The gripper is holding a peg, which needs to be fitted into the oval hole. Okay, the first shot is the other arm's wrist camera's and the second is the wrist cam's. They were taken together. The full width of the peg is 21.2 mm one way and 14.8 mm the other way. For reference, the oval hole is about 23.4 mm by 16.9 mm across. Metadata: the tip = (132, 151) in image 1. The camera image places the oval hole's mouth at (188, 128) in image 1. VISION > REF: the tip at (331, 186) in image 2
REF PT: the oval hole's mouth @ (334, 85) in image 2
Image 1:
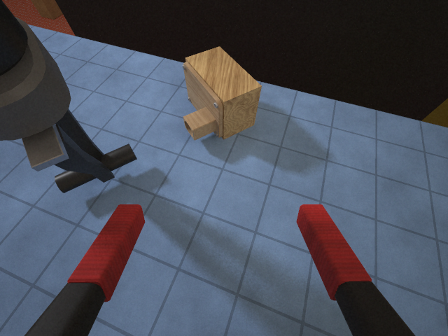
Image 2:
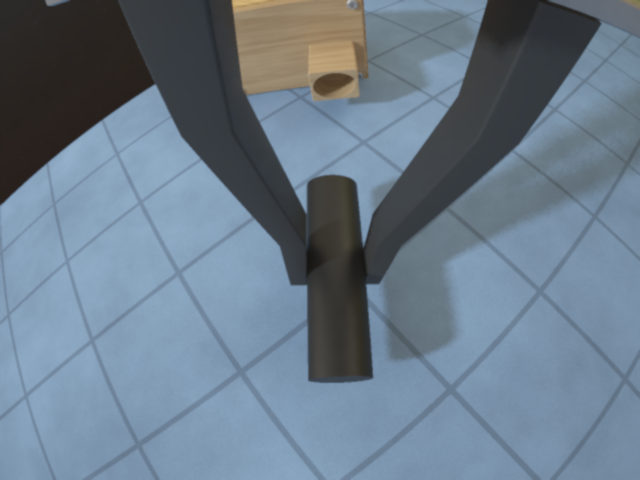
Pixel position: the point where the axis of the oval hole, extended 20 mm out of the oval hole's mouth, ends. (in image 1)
(173, 135)
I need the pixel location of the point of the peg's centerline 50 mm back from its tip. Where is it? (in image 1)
(88, 171)
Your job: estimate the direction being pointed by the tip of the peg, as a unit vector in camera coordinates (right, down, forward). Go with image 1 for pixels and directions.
[0.84, -0.46, 0.28]
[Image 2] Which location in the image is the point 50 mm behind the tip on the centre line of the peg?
(337, 299)
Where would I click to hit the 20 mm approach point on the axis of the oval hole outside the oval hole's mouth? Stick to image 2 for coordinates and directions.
(336, 108)
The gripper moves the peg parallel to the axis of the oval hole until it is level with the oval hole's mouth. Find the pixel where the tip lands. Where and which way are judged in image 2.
(328, 87)
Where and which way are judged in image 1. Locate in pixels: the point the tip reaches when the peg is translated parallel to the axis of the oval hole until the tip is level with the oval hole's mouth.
(187, 127)
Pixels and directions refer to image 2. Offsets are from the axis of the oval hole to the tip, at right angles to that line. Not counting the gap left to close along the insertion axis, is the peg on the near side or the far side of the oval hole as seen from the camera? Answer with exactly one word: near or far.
far
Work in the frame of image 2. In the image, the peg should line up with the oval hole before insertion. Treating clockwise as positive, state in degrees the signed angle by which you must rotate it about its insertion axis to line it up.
-9°
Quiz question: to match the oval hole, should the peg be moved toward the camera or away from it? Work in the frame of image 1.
Toward it
